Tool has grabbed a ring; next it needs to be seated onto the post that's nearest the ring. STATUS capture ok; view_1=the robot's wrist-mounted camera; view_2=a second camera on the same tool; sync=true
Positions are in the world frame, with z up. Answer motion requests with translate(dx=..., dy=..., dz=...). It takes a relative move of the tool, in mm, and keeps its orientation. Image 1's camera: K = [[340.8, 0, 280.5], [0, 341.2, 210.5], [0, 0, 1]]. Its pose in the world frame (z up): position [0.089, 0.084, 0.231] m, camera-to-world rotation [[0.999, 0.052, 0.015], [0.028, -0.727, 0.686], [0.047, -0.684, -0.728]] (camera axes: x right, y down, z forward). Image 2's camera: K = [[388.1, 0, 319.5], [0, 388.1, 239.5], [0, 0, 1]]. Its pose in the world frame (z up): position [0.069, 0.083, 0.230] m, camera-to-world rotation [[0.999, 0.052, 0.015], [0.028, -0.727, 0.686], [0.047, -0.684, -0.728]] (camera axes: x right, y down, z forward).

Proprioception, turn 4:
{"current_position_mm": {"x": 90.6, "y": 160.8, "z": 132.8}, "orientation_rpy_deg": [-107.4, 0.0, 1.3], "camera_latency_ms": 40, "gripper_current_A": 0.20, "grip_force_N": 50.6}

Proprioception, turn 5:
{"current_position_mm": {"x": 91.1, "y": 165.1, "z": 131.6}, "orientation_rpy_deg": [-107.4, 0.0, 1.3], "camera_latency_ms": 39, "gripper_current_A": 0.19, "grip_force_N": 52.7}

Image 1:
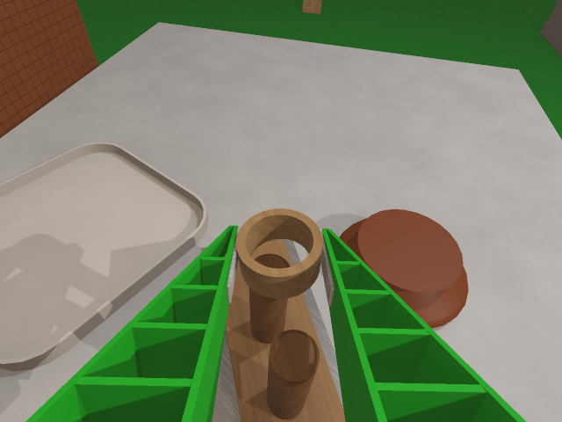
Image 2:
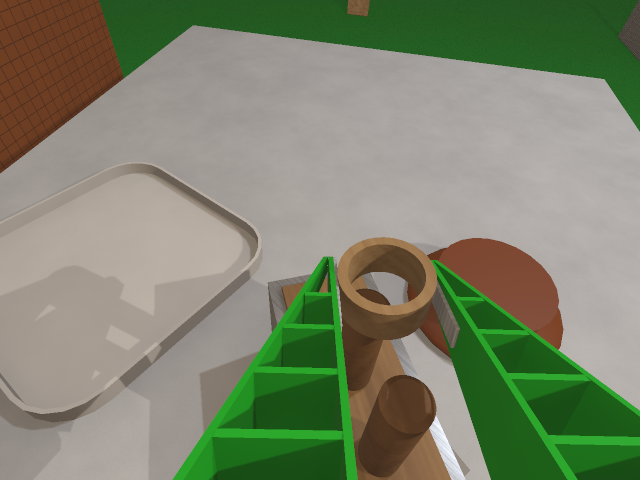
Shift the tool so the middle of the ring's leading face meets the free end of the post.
translate(dx=-3.7, dy=0.9, dz=-4.7)

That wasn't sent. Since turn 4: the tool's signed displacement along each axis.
{"x": 0.5, "y": 4.3, "z": -1.2}

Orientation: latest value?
[-107.4, 0.0, 1.3]
